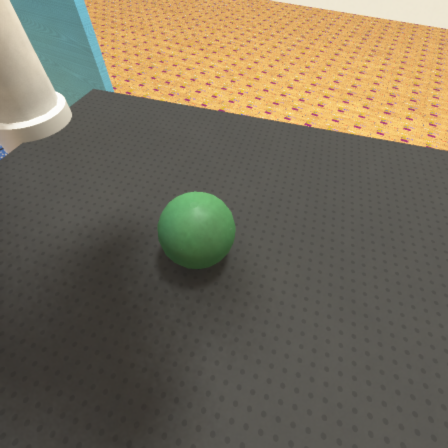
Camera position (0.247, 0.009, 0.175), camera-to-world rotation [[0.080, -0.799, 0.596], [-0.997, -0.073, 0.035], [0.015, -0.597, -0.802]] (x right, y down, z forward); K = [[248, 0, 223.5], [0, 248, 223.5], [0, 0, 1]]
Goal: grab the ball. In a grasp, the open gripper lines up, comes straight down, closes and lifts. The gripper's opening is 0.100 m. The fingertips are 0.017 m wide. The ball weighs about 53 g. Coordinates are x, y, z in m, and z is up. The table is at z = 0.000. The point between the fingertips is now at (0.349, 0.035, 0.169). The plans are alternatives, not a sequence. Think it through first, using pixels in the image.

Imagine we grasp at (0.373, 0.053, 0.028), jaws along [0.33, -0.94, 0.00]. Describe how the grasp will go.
Open fingertips: (111, 215) and (239, 192)
Their height above the table: 0.028 m
Way in: clear.
The fingers overlap it by 0.018 m from their tips.
They only catch its edge, so the first finger pushes it aside.
Answer: A finger catches its edge, and pushes it aside.

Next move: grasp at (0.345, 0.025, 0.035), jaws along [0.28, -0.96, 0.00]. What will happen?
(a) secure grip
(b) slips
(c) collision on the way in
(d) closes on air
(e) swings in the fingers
Open fingertips: (134, 242) and (277, 219)
Their height above the table: 0.035 m
Way in: clear.
The fingers overlap it by 0.021 m from their tips.
Width at the pads: 0.052 m
Once gripped, the pads press on it about 10° from head-on.
Weight: about 53 g
Center of mass: (197, 230), 0.006 m horizontally from the middle of where it's gripped
The pads can hold that.
Answer: a
